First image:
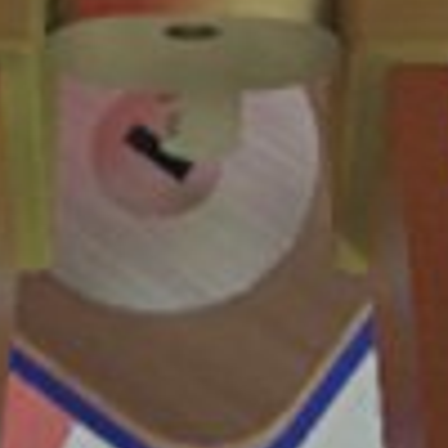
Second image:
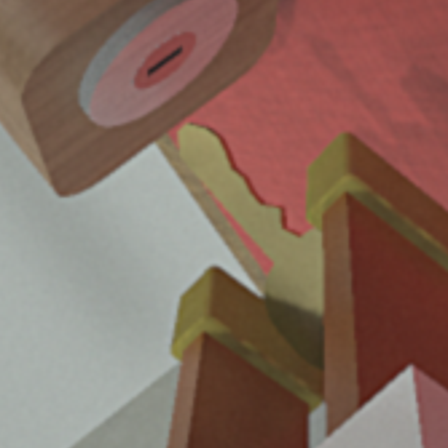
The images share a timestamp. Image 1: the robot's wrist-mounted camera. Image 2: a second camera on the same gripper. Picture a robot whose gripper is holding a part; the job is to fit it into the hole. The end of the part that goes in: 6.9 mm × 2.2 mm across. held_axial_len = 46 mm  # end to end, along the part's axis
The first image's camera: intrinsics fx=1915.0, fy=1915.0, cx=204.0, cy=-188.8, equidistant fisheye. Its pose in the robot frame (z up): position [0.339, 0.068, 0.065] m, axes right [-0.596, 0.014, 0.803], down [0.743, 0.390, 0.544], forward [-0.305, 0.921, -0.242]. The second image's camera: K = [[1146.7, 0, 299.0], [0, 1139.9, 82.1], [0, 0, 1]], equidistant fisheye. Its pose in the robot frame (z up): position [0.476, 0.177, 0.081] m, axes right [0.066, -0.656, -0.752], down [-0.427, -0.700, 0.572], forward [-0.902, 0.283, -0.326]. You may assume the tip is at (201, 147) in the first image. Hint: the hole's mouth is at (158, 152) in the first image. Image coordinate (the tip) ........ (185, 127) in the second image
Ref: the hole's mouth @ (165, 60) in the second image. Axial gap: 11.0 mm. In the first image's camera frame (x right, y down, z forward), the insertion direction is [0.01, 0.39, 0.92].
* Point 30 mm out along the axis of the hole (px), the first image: (144, 69)
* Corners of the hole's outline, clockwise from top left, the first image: (136, 120), (196, 163), (180, 184), (120, 140)
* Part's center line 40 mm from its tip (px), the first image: (192, 19)
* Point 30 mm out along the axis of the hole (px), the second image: (286, 195)
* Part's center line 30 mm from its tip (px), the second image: (310, 268)
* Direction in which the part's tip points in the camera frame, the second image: [-0.66, -0.70, 0.28]
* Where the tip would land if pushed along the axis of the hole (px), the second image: (142, 79)
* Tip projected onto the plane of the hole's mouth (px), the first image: (203, 173)
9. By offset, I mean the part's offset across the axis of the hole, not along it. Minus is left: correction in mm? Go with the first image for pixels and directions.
-4 mm
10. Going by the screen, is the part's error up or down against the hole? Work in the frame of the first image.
The error is down on the screen.
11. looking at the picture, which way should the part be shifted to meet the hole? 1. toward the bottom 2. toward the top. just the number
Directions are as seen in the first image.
2
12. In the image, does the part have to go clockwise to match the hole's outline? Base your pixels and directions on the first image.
Yes.
